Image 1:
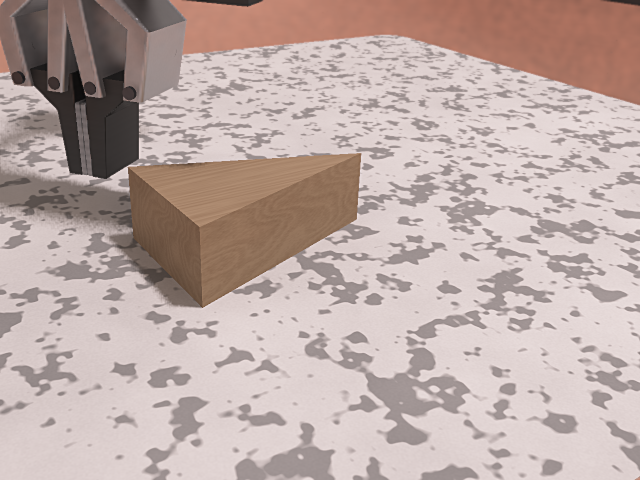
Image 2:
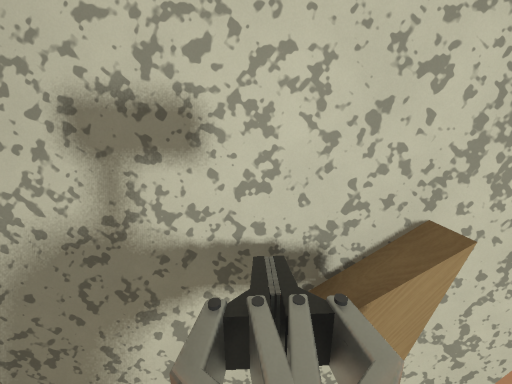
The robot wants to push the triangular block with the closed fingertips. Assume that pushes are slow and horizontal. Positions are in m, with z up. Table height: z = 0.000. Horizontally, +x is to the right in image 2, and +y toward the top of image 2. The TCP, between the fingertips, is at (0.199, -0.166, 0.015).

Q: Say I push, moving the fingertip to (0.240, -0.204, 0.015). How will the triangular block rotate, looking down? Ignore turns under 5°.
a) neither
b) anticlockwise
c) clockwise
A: b

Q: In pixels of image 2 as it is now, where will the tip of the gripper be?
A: (339, 331)

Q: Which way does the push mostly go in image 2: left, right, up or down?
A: right

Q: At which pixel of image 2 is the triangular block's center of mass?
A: (379, 300)

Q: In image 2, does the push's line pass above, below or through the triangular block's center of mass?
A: Below it
